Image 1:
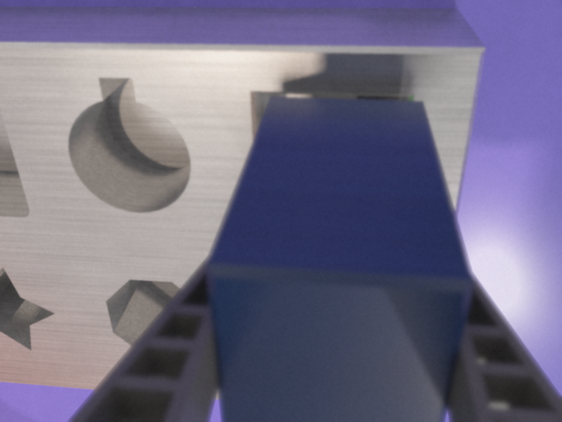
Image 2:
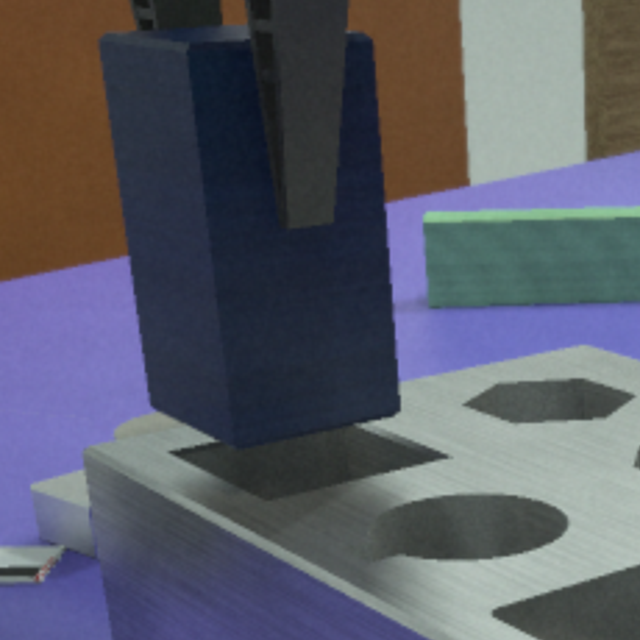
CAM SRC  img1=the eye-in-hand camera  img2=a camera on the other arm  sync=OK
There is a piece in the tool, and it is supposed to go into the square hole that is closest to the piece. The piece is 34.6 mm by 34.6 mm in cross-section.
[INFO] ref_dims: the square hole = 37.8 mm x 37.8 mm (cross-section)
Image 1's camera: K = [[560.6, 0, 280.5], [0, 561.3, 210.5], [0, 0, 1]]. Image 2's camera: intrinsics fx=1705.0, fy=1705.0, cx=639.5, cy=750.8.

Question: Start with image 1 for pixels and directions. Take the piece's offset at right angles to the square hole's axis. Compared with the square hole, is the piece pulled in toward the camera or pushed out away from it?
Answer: Pulled in
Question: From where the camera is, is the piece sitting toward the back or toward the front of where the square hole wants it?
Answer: front
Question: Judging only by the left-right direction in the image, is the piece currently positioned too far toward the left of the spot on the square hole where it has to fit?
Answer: No
